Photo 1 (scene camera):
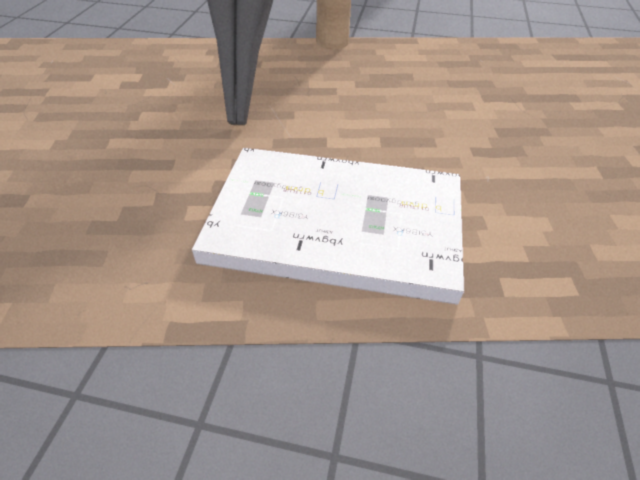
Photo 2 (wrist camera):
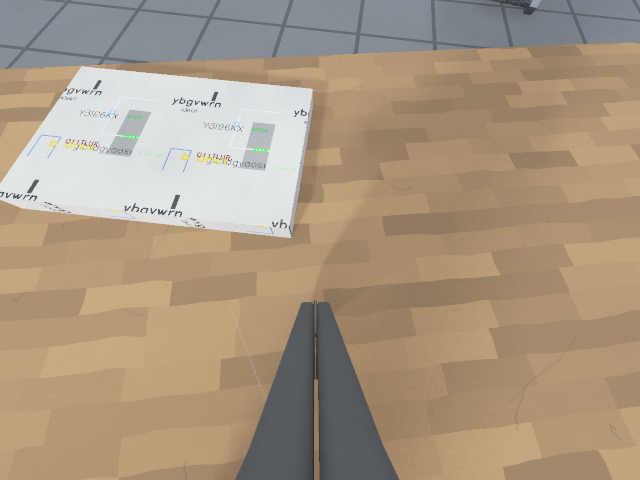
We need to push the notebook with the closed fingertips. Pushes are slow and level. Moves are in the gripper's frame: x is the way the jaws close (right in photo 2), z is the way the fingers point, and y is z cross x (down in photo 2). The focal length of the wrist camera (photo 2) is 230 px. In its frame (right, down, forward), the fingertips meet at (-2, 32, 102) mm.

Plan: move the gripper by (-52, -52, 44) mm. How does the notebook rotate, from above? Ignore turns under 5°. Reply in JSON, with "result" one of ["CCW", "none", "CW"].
{"result": "CCW"}

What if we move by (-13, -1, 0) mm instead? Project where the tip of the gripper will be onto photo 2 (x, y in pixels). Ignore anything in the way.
(286, 311)
